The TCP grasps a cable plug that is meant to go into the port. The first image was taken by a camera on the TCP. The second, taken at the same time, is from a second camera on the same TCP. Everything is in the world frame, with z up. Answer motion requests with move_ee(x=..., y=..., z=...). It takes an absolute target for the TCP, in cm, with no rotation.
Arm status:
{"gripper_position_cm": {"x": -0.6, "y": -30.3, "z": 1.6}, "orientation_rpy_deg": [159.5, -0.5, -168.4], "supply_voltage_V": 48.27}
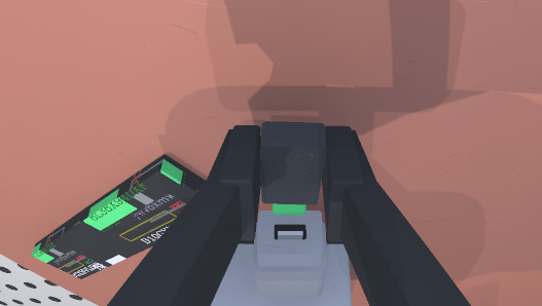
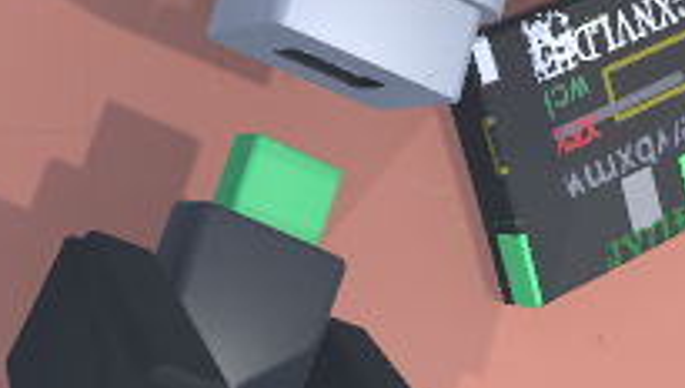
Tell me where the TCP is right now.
{"x": -0.6, "y": -30.3, "z": 1.6}
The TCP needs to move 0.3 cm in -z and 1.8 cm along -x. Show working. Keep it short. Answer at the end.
Now at {"x": -0.6, "y": -30.3, "z": 1.6}
Move by {"x": -1.8, "y": 0.0, "z": -0.3}
x: -0.6 - 1.8 = -2.4
y: -30.3 + 0.0 = -30.3
z: 1.6 - 0.3 = 1.3
Answer: move_ee(x=-2.4, y=-30.3, z=1.3)
